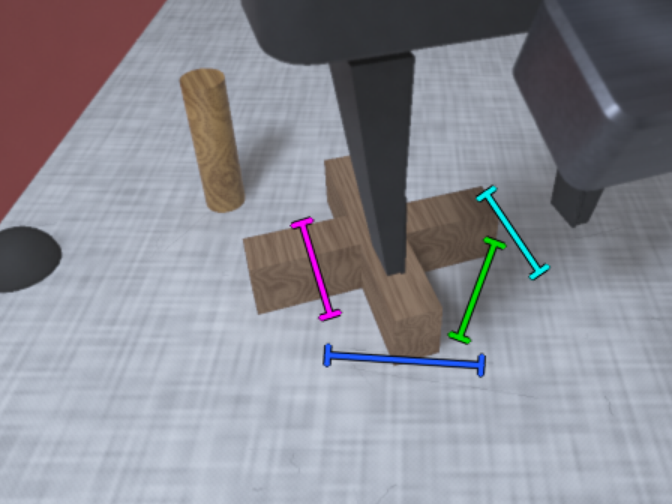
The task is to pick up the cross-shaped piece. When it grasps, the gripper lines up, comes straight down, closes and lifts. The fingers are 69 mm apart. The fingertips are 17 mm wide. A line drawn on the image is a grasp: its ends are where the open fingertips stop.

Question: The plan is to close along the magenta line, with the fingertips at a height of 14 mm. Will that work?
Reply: Yes
